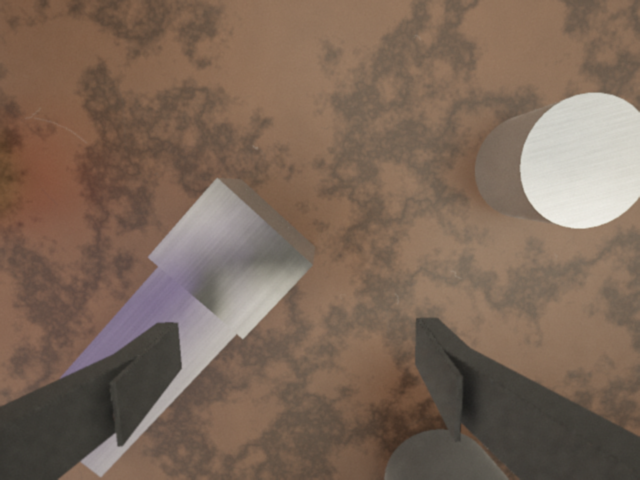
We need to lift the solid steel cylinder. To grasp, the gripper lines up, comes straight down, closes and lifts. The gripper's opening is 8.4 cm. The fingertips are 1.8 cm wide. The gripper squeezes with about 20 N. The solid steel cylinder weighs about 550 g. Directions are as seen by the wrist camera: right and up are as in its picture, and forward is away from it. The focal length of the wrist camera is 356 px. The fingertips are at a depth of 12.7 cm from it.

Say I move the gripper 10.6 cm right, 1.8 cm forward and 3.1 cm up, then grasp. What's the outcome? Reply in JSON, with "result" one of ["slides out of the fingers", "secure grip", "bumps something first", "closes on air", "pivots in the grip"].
{"result": "closes on air"}
